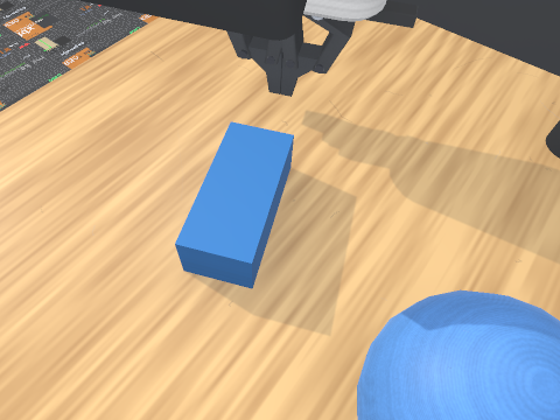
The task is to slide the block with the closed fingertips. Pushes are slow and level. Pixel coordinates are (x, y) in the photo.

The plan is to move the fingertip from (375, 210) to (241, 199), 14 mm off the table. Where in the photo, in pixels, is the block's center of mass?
(241, 200)

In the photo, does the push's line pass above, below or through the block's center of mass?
Through it

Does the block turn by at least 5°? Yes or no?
No
